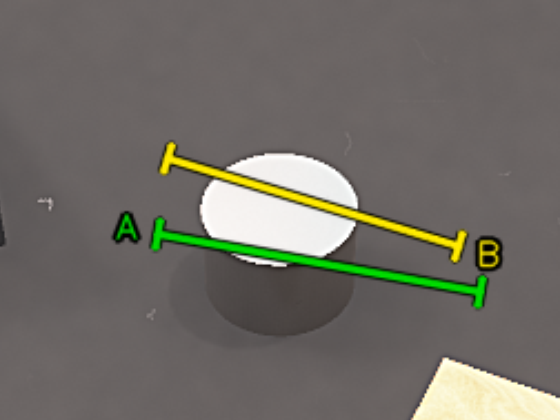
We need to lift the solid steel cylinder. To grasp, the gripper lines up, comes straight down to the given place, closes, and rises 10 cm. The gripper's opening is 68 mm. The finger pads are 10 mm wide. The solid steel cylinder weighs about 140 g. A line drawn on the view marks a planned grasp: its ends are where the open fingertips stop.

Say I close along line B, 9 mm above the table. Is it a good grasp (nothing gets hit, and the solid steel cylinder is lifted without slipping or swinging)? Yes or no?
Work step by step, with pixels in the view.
Open fingertips: (167, 158) and (458, 246)
Way in: clear.
The fingers overlap it by 13 mm from their tips.
They meet a corner or a slope.
That's too steep for friction to hold.
Answer: No
